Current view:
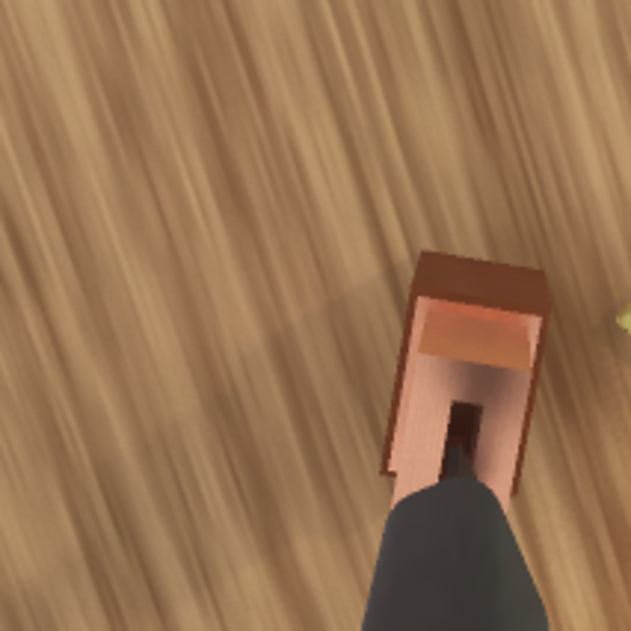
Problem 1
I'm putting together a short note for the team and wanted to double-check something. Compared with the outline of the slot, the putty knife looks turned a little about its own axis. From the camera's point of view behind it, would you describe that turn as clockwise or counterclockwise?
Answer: Counterclockwise

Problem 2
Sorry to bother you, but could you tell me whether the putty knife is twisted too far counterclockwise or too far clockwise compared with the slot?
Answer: Counterclockwise

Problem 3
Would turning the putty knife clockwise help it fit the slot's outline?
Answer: Yes.

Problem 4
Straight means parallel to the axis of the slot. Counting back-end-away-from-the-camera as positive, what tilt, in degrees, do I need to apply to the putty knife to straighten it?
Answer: 4 degrees

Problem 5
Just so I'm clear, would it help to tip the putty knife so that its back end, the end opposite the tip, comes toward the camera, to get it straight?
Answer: No

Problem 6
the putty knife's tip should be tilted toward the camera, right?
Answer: yes

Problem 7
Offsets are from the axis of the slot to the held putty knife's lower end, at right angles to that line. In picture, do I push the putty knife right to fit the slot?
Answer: No

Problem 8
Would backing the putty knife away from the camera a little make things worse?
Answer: Yes
